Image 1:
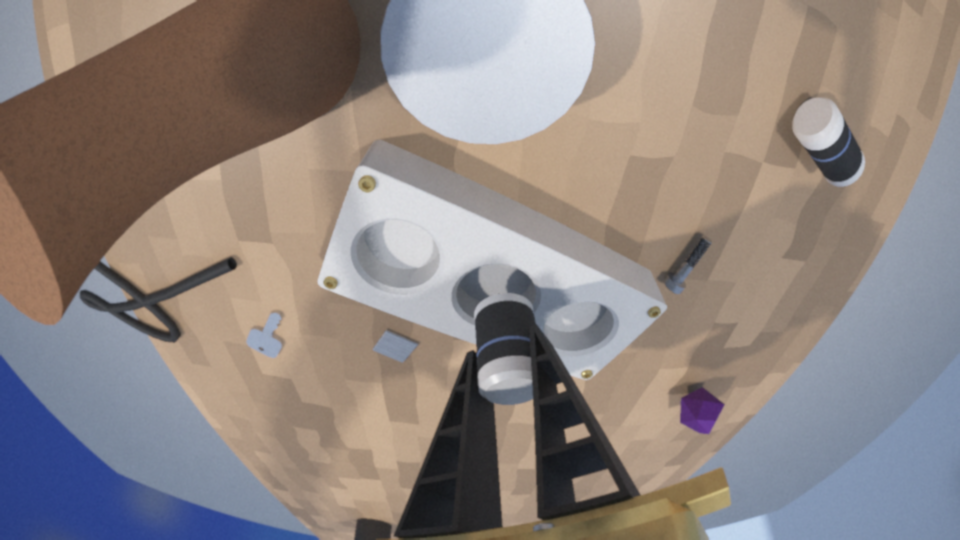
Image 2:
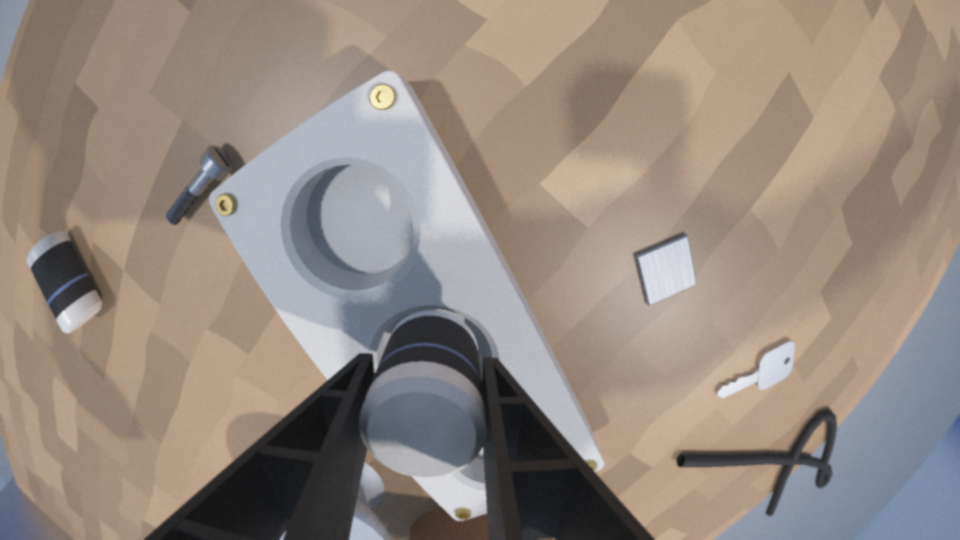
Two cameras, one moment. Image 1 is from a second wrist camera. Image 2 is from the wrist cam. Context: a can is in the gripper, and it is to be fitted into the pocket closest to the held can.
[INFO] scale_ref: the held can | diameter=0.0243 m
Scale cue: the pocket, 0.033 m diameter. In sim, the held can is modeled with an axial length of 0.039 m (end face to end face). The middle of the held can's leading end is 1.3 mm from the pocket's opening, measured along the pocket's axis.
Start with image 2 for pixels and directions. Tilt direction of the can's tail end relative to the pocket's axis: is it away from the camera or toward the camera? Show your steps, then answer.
If it were straight, the can would be seen about 31° from end-on
It's seen about 25° from end-on
Its tail end leans 31 - 25 = 6° toward the camera, so its leading end points away from the camera
Answer: toward

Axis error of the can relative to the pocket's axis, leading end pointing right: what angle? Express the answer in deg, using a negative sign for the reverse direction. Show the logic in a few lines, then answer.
Leading end at [433, 350]
30 mm back along its center line: [424, 411]
If it were straight, that would be at [425, 423]
The difference has a component of 1.6 px left
At about 4.87 px/mm, that's 1.6 / 4.87 = 0.3 mm
Its tail end leans asin(0.3 / 30) = 1° that way, so its leading end points right
Answer: 1

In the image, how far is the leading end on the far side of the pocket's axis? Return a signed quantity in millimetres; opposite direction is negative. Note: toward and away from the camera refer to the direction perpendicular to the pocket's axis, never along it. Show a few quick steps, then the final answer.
Image 2: leading end at [433, 350], pocket at [433, 364]
Image 1: leading end at [503, 309], pocket at [496, 298]
Let g be the gap along the axis, d the offset away from image 2's camera, and s the offset to the right in image 2
s ≈ -0.6 mm
In image 2 it looks -4.0 mm out along the axis: 0.55 g + 0.83 d = -4.0
In image 1 it looks 4.4 mm out along the axis: 0.69 g - 0.67 d + 0.29 s = 4.4
Solving: g = 1.2 mm, d = -5.6 mm
Answer: -5.6
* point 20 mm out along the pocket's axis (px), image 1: [497, 335]
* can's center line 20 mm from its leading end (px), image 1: [508, 348]
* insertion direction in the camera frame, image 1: [0.00, -0.63, 0.78]
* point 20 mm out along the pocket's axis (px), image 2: [429, 410]
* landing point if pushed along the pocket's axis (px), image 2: [433, 347]
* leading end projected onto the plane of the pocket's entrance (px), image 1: [503, 307]

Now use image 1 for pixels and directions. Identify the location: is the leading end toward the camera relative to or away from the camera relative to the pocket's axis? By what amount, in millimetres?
4.9 mm away

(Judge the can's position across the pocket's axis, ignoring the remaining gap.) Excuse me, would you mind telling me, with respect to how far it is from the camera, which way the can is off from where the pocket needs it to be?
Too far from the camera
